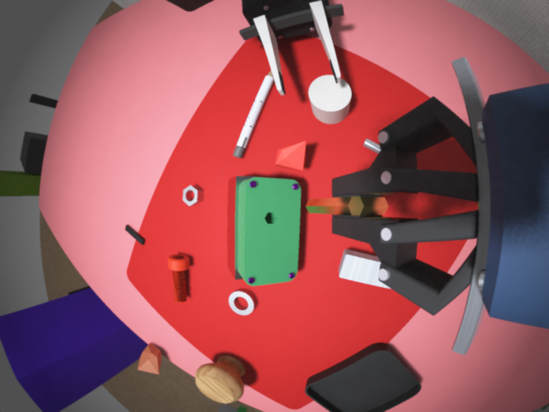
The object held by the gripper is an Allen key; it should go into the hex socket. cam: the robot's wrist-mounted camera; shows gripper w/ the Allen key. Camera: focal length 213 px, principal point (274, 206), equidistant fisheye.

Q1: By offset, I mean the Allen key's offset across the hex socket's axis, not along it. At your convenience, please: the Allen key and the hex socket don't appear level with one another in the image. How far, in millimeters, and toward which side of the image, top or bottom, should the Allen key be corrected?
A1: Toward the bottom, 13 mm
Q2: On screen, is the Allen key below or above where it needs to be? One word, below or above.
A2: above
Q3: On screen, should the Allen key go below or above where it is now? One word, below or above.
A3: below
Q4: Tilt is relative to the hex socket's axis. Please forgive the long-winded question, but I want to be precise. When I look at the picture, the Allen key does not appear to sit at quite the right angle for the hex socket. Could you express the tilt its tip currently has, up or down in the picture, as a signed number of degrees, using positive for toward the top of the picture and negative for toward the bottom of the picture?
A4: -3.0°
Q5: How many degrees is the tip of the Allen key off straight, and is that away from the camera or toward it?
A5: 2.2°, toward the camera
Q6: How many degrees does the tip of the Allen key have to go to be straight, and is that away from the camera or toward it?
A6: 2.2°, away from the camera
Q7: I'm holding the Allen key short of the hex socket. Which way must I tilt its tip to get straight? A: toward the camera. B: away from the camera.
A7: B
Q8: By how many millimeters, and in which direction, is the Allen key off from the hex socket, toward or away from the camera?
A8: 8 mm away from the camera
